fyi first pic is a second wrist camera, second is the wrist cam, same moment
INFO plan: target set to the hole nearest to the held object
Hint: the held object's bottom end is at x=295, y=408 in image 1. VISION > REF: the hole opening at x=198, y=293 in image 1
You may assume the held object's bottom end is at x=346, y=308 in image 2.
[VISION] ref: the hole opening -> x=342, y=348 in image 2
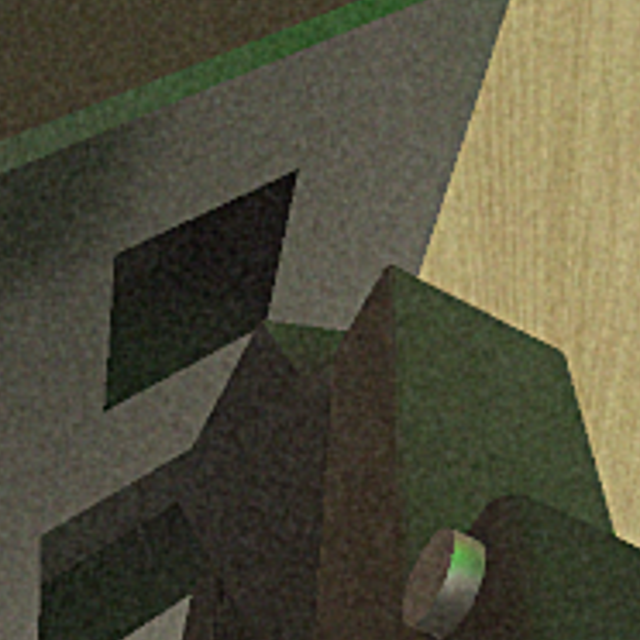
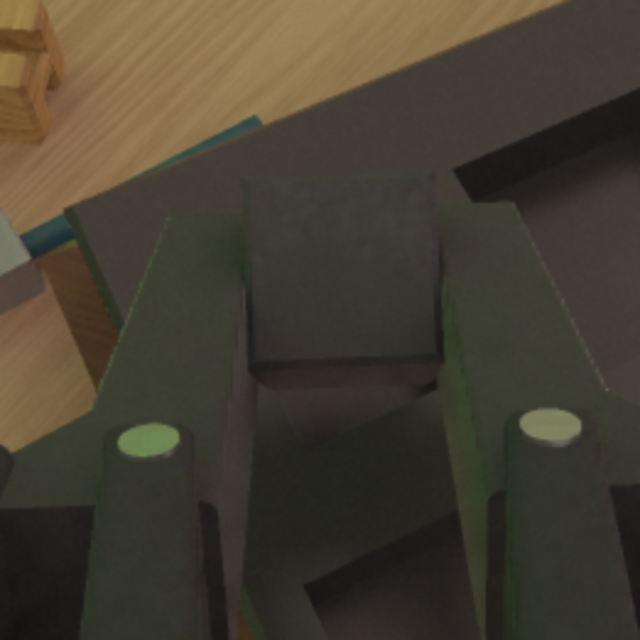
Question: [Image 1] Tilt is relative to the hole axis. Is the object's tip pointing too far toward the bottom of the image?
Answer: No
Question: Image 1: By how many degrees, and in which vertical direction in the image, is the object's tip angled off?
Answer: 9° up
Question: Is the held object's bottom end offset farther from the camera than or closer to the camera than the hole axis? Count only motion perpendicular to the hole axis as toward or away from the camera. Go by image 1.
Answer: closer
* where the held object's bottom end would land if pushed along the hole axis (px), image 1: x=185, y=300
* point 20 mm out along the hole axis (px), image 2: x=339, y=283
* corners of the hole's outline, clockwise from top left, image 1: x=114, y=254, x=299, y=168, x=266, y=324, x=103, y=412
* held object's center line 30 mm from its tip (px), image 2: x=342, y=270
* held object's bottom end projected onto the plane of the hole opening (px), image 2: x=348, y=359
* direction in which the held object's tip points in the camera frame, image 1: [-0.48, -0.71, 0.52]
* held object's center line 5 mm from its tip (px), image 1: x=320, y=444
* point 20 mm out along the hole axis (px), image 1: x=338, y=429
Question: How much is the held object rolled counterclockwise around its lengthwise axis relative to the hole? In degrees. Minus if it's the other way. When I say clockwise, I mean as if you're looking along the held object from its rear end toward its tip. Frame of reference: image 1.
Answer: -24
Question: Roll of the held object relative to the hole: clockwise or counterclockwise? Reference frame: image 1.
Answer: clockwise
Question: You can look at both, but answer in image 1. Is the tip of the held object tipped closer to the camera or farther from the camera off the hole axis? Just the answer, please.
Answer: farther
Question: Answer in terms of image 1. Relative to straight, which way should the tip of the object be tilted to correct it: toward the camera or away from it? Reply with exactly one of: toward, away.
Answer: toward
